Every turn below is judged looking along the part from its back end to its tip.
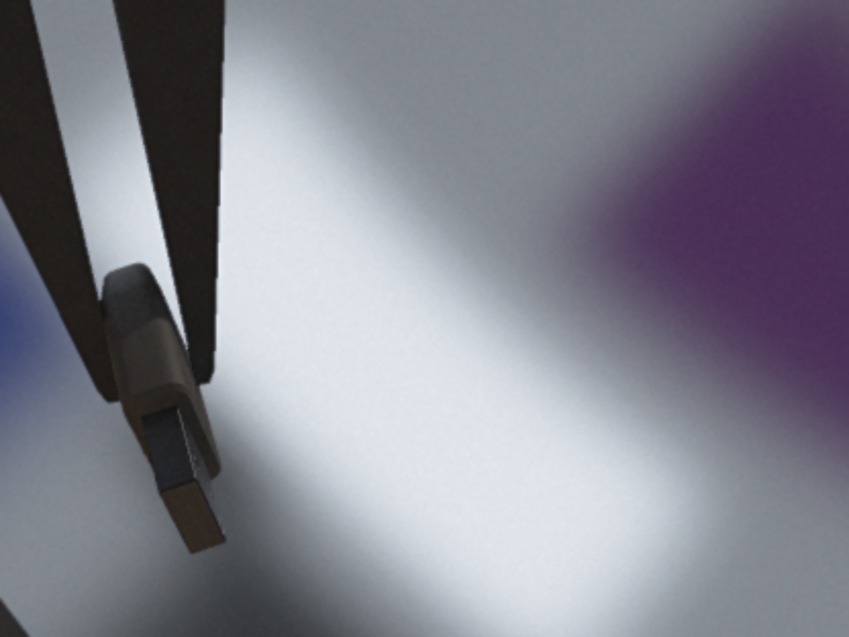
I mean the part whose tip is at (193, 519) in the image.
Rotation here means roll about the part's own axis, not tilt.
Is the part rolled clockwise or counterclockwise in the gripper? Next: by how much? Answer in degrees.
10° clockwise
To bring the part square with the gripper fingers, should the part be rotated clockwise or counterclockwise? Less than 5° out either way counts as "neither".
Counterclockwise
